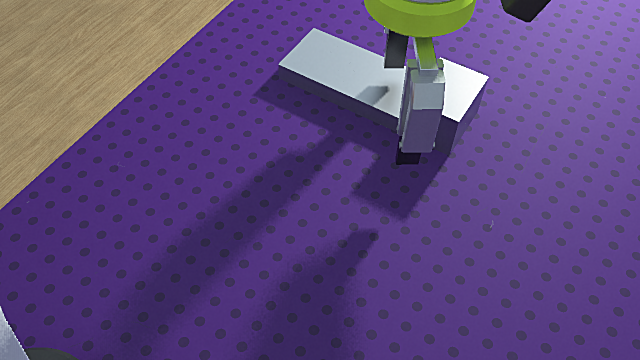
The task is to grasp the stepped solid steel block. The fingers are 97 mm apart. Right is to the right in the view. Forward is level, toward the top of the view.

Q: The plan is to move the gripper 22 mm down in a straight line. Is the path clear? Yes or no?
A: No
